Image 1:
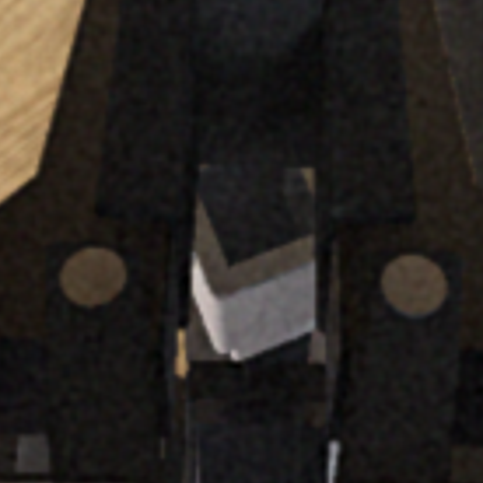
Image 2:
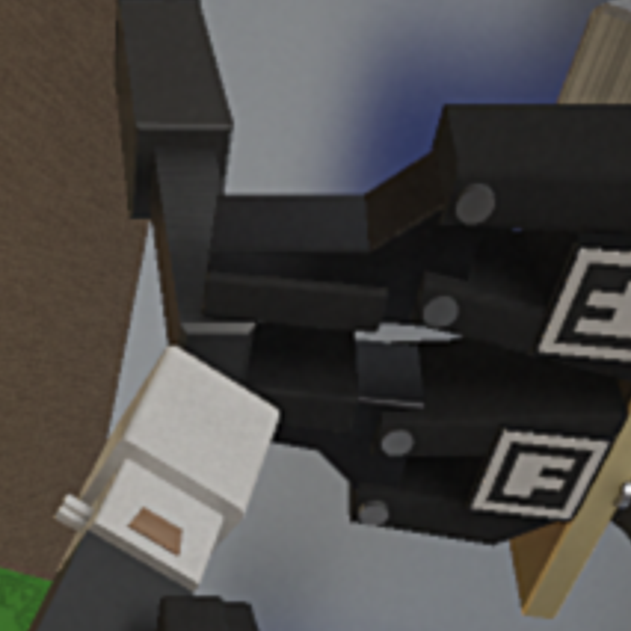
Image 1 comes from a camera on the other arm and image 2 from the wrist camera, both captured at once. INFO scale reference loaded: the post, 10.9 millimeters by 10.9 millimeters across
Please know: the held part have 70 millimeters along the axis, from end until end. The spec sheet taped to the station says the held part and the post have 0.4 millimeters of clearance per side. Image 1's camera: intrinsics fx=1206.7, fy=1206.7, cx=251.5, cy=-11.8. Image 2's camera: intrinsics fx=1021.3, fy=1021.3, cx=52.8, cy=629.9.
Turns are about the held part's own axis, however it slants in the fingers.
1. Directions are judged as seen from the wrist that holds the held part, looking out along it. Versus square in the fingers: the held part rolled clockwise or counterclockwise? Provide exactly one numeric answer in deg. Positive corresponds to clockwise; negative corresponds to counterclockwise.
23
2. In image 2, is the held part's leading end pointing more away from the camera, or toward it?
Away
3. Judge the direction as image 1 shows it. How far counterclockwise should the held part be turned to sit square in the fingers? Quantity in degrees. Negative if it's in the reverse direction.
-23
